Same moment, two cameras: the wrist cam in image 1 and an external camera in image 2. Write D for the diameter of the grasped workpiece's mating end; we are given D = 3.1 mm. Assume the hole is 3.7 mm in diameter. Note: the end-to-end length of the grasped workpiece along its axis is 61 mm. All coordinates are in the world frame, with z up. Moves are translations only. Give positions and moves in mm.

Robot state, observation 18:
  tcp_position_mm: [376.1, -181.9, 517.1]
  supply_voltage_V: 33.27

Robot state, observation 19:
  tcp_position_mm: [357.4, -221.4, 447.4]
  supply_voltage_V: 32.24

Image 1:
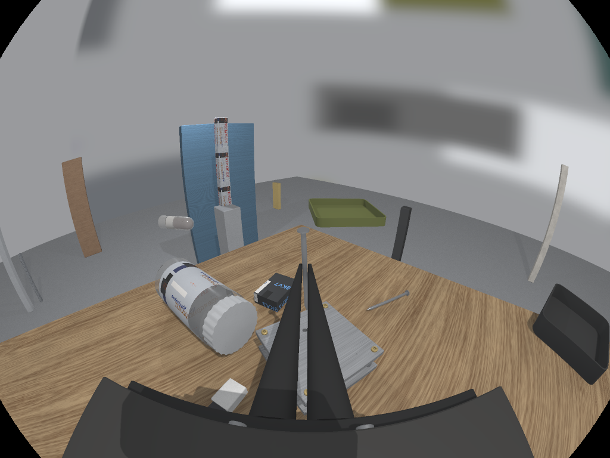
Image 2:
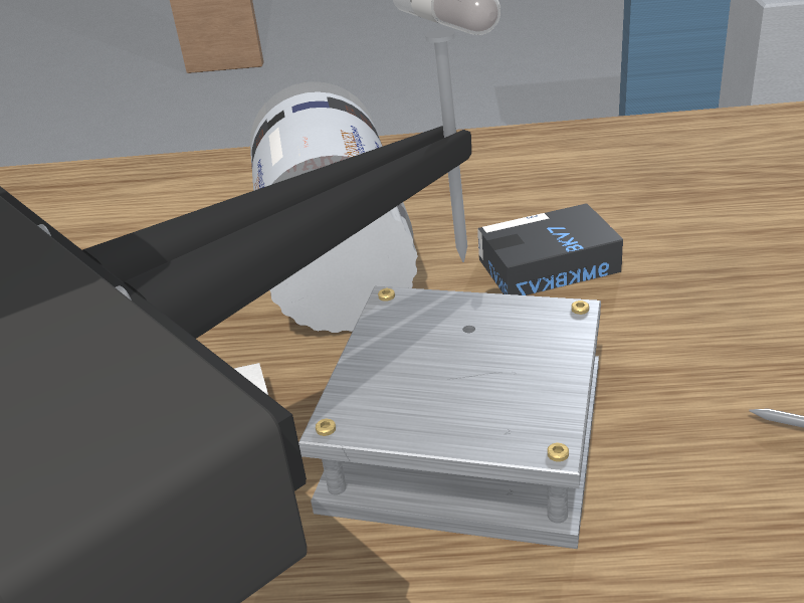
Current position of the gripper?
[357.4, -221.4, 447.4]
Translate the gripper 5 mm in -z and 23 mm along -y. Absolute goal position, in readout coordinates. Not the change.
[357.4, -244.4, 442.4]
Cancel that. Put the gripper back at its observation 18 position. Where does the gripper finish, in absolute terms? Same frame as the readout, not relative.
[376.1, -181.9, 517.1]
